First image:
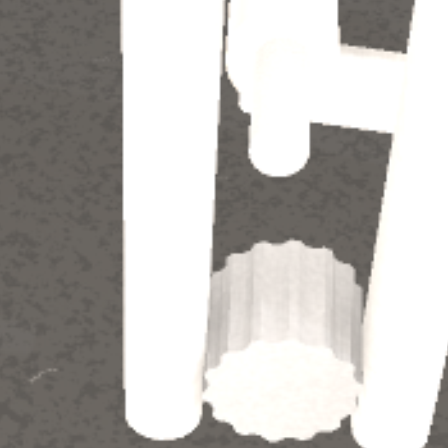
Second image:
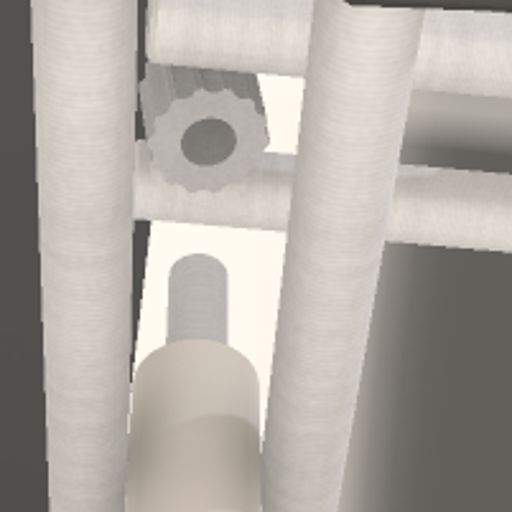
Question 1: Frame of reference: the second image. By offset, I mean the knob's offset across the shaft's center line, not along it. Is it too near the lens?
Yes

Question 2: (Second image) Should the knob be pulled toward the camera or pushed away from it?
pushed

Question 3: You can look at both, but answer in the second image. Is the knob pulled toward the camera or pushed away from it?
pulled

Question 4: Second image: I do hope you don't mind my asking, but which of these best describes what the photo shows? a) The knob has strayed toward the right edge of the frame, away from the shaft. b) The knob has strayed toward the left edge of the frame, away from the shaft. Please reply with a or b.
a

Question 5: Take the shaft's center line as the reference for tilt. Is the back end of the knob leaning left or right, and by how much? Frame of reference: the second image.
Left, 7°

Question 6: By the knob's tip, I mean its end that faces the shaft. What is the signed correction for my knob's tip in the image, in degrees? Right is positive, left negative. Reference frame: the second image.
-7°
